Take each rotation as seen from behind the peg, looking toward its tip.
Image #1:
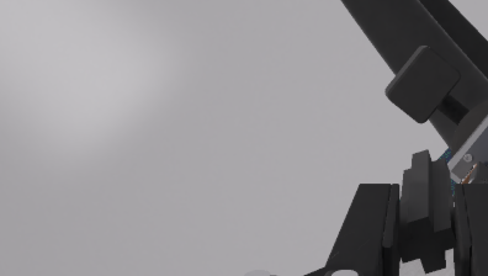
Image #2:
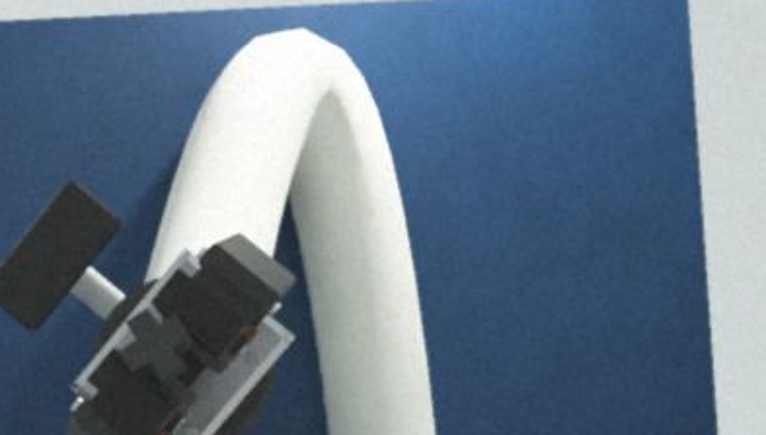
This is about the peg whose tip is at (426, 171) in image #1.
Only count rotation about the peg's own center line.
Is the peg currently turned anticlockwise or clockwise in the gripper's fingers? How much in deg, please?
anticlockwise, 18°
